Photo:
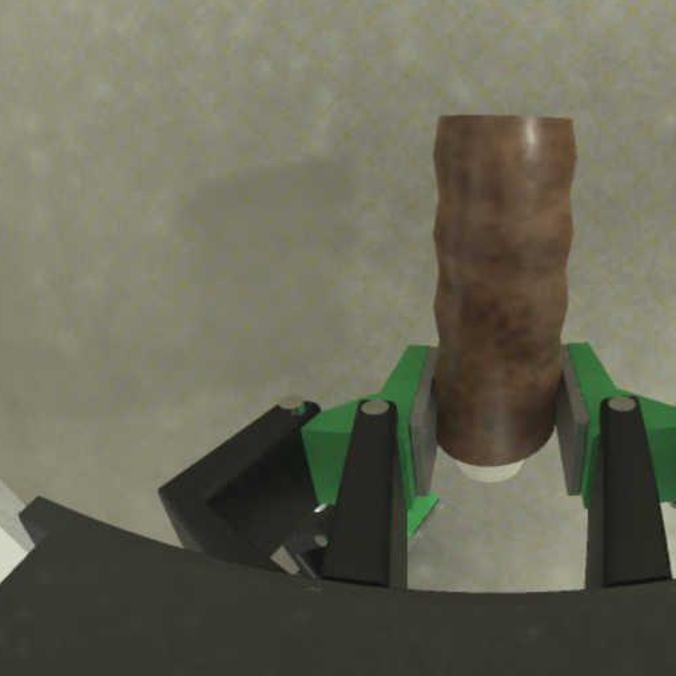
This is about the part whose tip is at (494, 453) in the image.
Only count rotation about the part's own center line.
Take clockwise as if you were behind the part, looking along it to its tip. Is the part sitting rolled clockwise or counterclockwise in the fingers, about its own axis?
Clockwise

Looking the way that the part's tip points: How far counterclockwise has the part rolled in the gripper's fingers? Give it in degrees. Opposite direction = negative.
-17.2

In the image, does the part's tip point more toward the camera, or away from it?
Away

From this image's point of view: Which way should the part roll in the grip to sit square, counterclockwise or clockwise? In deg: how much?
17.2° counterclockwise
